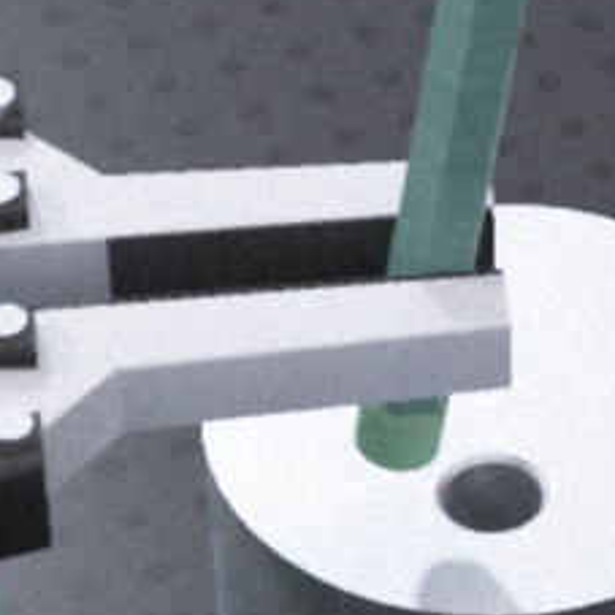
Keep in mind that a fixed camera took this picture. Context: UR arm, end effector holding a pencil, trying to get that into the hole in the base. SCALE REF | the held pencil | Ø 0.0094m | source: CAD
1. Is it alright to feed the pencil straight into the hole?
Not yet. Swing the pencil's top 10 deg left, pivoting on its bottom. Move the pencil 10 mm right and 2 mm to the far side. Then push it straight in.
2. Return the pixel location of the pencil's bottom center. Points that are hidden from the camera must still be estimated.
(395,447)
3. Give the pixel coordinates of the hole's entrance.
(492,492)
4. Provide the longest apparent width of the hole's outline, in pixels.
101
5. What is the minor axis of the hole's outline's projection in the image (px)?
71
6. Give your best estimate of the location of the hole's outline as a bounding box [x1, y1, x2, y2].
[442, 457, 542, 528]
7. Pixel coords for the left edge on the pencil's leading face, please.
(360,445)
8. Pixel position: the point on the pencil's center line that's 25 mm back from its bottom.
(429,275)
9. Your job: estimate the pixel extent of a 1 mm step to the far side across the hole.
6.6
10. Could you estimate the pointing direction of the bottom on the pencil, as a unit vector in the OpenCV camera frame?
[-0.12, 0.70, 0.71]
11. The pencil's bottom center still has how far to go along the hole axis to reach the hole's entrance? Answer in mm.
9 mm
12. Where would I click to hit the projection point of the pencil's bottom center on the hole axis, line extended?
(490,431)
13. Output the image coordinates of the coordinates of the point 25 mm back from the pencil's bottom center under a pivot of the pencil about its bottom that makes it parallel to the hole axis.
(387,275)
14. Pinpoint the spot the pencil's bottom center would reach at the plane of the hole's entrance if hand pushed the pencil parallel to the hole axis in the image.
(398,508)
